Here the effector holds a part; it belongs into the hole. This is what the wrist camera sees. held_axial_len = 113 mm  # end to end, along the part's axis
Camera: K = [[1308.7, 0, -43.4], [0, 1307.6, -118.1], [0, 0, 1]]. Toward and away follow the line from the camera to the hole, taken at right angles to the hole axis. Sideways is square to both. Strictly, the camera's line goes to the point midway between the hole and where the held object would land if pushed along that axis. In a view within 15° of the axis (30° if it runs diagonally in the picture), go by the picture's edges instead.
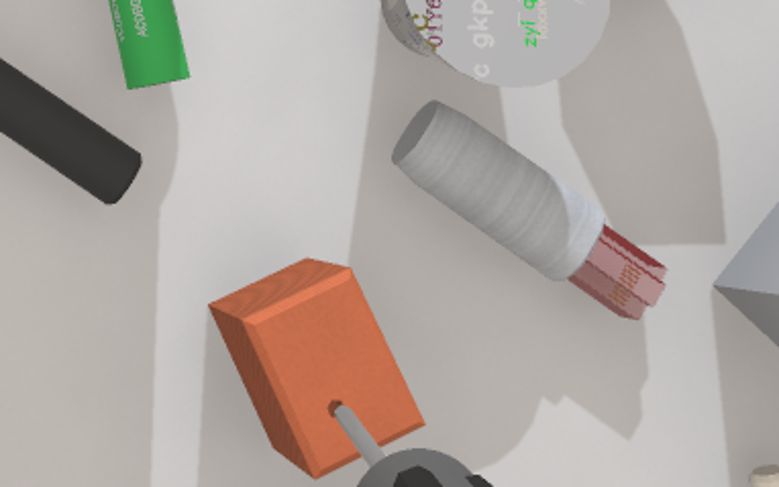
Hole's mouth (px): (336, 409)
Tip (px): (342, 413)
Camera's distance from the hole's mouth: 25.0 cm
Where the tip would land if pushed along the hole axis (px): (332, 407)

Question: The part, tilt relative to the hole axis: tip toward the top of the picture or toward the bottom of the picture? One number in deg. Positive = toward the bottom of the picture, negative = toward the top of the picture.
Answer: -12
